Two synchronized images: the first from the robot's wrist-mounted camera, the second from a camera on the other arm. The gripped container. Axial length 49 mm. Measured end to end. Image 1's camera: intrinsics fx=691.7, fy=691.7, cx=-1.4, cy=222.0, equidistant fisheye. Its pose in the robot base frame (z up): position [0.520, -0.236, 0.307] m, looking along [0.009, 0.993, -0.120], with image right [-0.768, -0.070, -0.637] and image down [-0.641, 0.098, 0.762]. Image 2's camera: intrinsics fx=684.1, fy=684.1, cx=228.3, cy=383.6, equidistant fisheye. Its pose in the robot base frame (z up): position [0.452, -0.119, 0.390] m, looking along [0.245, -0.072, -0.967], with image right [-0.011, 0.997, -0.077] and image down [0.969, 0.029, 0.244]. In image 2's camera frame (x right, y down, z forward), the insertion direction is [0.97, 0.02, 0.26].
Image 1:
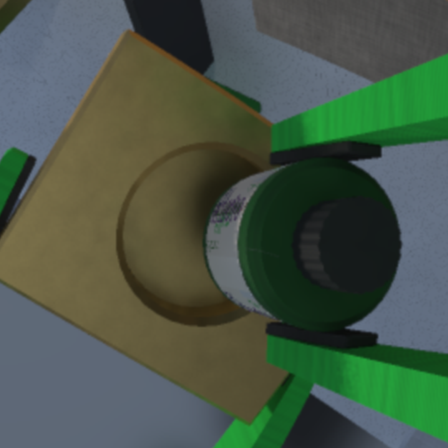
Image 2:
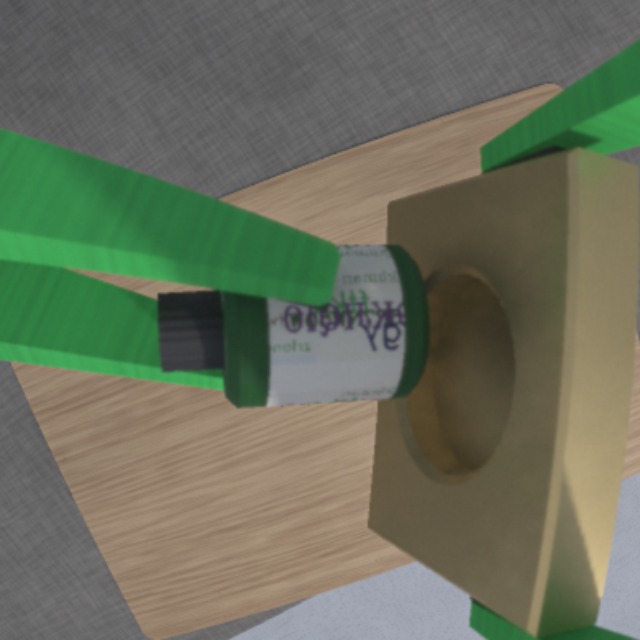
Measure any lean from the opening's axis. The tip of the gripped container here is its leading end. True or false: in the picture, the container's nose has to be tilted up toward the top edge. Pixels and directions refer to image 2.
False
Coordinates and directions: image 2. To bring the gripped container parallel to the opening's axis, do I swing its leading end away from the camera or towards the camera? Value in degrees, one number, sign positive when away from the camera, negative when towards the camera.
+12
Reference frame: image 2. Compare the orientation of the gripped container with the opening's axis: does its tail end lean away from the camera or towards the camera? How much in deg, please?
away, 12°
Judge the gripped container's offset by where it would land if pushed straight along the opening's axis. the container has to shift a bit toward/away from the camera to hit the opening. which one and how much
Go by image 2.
toward, 6 mm
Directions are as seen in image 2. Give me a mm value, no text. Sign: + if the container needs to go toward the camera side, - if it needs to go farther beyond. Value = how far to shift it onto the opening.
6
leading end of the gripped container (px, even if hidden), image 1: (265, 243)
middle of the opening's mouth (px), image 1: (209, 236)
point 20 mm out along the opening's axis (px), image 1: (230, 258)
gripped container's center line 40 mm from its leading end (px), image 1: (338, 244)
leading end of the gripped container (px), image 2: (407, 320)
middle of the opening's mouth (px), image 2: (446, 374)
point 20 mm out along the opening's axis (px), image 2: (356, 371)
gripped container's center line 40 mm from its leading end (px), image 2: (207, 330)
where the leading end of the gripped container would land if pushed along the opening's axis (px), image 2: (433, 322)
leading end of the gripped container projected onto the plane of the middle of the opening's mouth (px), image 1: (258, 237)
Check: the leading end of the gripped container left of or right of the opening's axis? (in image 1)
right
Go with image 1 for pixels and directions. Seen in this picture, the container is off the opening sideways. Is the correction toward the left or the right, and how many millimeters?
Toward the left, 12 mm
